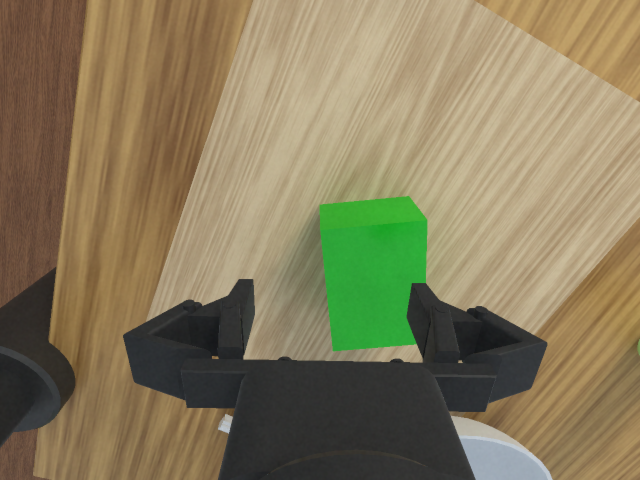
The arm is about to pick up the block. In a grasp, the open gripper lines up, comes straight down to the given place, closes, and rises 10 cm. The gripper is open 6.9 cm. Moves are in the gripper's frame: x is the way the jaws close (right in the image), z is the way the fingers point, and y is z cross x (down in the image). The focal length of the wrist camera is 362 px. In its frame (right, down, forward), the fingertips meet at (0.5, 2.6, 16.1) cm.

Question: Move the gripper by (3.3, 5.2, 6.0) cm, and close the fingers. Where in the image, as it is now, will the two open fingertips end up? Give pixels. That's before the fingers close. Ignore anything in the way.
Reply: (322, 313) and (426, 315)

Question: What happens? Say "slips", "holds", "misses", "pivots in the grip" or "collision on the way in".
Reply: holds

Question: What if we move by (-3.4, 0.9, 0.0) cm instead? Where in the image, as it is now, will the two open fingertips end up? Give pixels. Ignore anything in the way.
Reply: (179, 311) and (332, 314)

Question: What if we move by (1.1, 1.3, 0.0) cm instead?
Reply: (279, 321) and (428, 324)

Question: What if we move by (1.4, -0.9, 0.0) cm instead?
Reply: (285, 279) and (443, 283)

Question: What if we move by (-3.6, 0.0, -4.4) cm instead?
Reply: (124, 369) and (332, 373)

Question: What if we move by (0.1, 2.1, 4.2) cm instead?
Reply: (268, 286) and (388, 289)

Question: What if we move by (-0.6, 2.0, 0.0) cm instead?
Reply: (243, 334) and (390, 337)

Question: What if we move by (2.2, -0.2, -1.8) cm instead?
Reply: (303, 319) and (474, 322)
